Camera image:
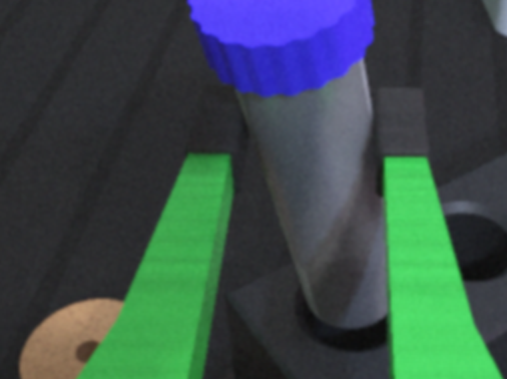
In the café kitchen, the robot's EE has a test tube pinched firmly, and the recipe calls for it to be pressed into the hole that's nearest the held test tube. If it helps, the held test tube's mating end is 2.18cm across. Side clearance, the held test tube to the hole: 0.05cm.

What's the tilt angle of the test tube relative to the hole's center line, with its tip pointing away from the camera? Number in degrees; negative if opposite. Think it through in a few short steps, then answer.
If it were straight, the test tube would be seen about 40° from end-on
It's seen about 32° from end-on
Its top leans 40 - 32 = 8° closer to the camera, so its tip points farther from the camera
So: +8

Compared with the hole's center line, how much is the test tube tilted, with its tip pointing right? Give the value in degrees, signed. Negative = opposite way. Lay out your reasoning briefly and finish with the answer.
Tip at [353, 286]
50 mm back along its center line: [316, 141]
If it were straight, that would be at [358, 112]
The difference has a component of 40.4 px left
At about 5.4 px/mm, that's 40.4 / 5.4 = 7.5 mm
Its top leans asin(7.5 / 50) = 9° that way, so its tip points right
So: +9

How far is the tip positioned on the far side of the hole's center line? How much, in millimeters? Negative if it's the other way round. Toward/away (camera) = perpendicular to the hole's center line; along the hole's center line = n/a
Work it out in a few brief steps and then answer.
Tip at [353, 286], hole at [353, 303]
Gap along the axis ≈ 3.9 mm
Pushed straight in, it lands at [353, 297]
Its miss has a component of 5.5 px farther from the camera
Scale that way ≈ 3.49 px/mm
Offset = 5.5 / 3.49 = 1.6 mm
So: +1.6
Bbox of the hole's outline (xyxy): [303, 265, 403, 345]
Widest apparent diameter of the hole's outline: 101 px
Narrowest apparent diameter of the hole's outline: 80 px
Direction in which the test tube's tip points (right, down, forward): [0.14, 0.67, 0.73]
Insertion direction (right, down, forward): [-0.01, 0.78, 0.62]
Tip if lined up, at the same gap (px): [353, 292]
